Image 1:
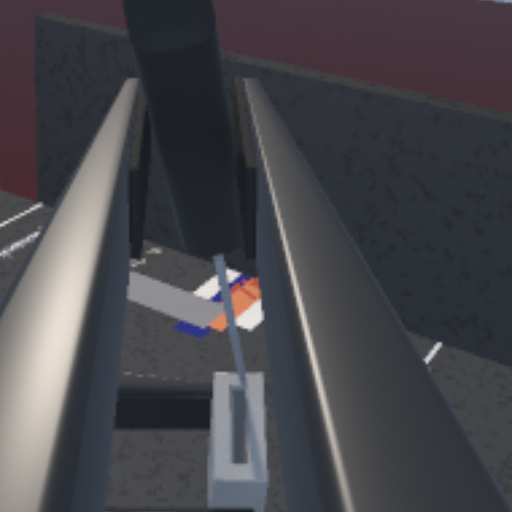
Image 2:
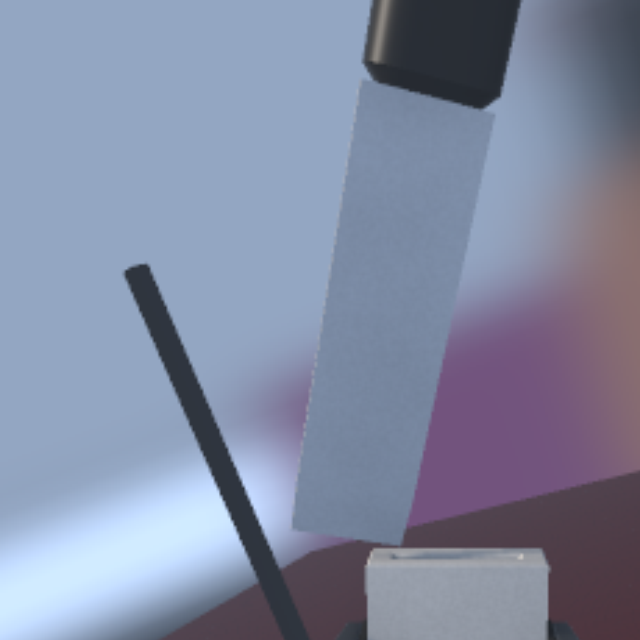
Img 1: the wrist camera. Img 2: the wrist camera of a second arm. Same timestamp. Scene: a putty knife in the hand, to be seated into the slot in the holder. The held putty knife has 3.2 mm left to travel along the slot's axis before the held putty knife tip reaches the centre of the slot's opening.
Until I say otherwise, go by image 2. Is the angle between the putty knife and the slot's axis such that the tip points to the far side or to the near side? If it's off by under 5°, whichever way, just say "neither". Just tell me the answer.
far side
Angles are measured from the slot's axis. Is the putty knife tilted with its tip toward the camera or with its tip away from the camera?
It's tilted 9° with its tip away from the camera.
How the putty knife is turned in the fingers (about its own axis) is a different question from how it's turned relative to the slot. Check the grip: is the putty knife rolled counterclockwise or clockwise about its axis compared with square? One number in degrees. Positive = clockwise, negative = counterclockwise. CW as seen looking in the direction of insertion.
-9
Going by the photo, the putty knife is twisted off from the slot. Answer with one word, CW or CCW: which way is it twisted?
CCW
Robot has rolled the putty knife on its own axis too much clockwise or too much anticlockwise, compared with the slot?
anticlockwise
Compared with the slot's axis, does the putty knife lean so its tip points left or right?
left
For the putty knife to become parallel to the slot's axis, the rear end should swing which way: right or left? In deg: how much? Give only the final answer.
12° left
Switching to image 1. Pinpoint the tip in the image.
(236, 352)
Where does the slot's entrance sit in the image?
(239, 423)
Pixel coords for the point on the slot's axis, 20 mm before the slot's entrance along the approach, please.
(245, 372)
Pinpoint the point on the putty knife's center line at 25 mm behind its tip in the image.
(227, 306)
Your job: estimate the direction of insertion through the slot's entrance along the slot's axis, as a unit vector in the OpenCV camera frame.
[-0.03, 0.77, 0.63]
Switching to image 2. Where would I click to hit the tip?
(346, 537)
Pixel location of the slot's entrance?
(457, 556)
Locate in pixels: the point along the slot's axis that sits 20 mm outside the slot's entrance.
(457, 429)
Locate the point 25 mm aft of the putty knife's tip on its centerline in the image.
(375, 381)
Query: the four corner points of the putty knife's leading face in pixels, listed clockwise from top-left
(291, 527), (400, 544), (400, 546), (291, 529)
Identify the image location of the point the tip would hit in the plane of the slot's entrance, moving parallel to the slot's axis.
(347, 556)
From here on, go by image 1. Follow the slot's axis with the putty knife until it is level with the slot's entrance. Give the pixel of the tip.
(236, 359)
